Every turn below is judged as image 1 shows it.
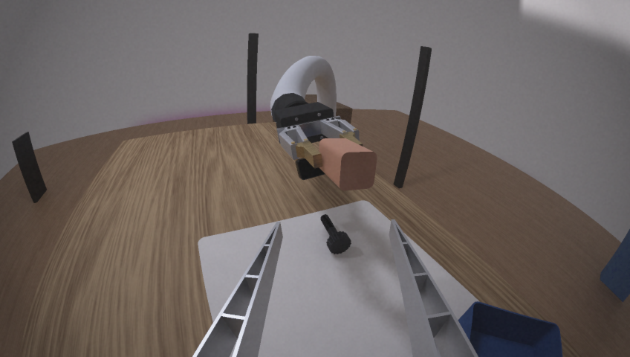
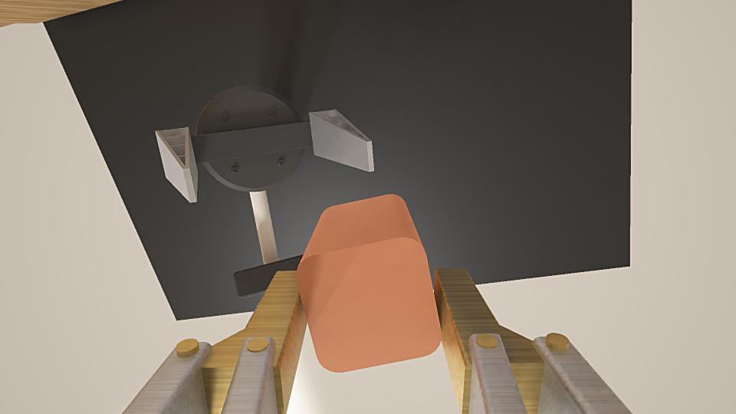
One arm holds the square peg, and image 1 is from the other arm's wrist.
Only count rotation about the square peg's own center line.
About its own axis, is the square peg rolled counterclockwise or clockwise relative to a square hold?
Clockwise
